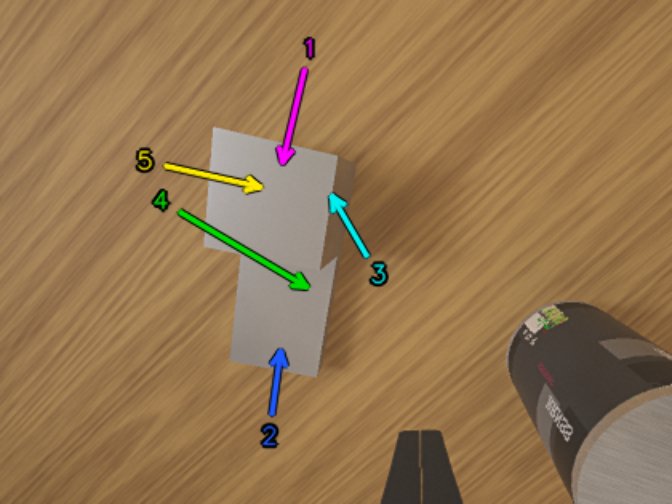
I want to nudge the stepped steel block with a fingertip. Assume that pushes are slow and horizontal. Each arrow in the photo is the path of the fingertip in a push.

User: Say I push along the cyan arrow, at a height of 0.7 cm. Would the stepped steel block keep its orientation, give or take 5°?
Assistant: No
